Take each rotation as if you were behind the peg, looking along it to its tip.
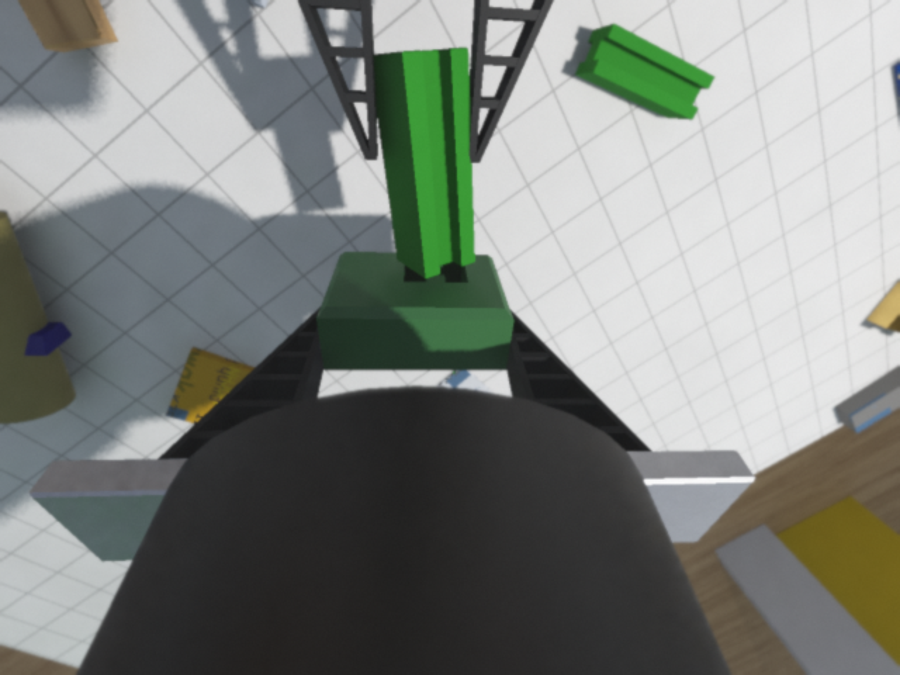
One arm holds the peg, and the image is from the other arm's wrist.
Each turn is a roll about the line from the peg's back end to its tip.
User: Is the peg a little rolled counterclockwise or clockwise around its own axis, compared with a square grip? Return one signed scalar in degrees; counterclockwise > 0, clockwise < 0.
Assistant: 28
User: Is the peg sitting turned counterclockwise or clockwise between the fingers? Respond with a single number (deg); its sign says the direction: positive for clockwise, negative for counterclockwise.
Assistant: -28
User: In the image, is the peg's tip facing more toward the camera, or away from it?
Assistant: away
